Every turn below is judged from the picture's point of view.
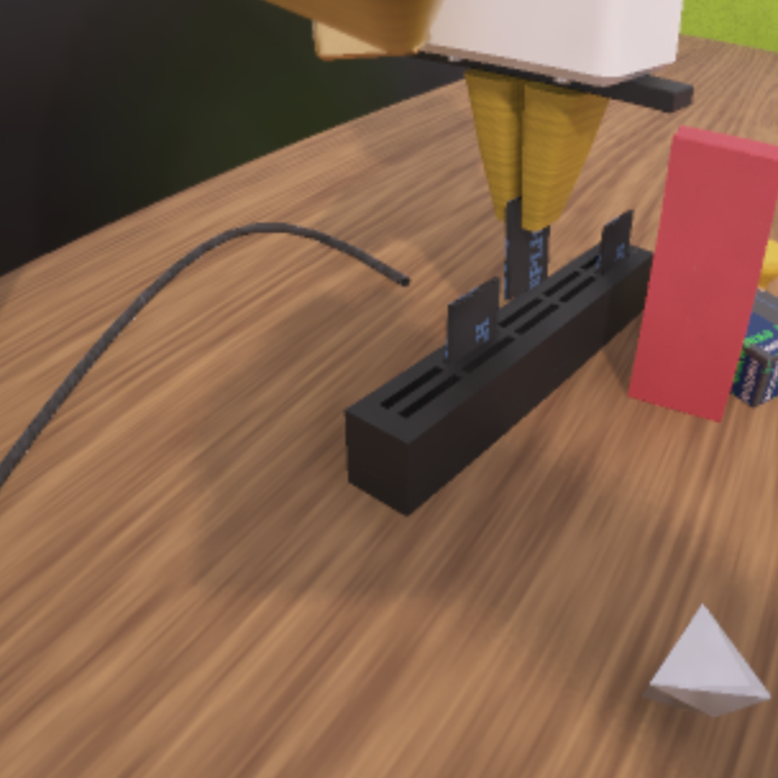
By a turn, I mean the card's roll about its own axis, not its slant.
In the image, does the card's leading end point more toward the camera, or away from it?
away
